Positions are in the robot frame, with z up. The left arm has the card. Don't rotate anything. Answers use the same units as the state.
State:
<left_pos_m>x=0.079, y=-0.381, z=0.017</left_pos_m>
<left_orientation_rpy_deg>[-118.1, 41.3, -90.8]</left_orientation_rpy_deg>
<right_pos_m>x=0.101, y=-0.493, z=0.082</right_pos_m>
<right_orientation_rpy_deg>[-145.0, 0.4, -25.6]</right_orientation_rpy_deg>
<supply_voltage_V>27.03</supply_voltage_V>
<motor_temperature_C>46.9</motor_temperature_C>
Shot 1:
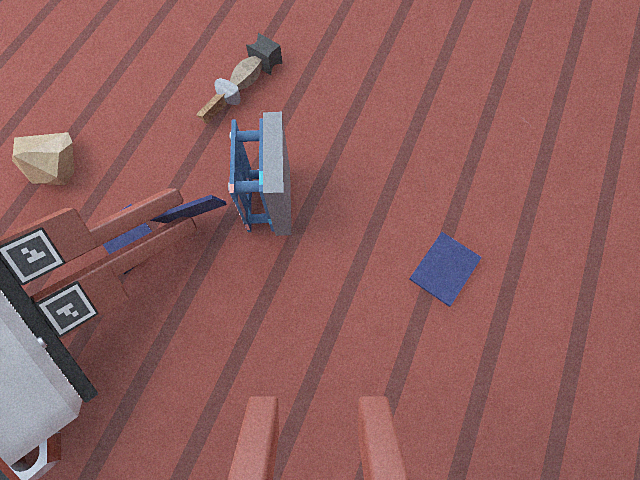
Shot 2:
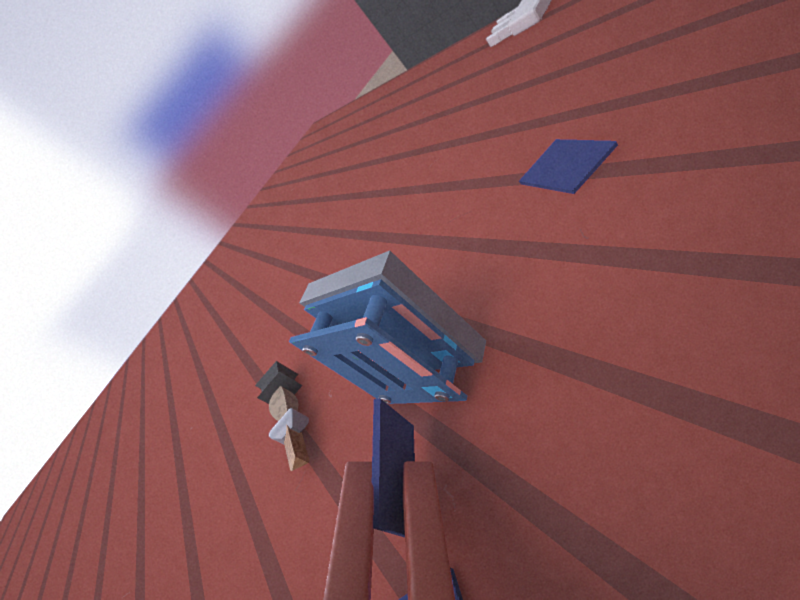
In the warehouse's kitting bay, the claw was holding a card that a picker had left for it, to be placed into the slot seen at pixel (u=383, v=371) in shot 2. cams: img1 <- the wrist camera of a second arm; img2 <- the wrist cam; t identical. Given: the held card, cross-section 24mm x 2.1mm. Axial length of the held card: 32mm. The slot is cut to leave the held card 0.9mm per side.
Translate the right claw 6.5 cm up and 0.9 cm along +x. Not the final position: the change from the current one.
x=0.009, y=0.000, z=0.065
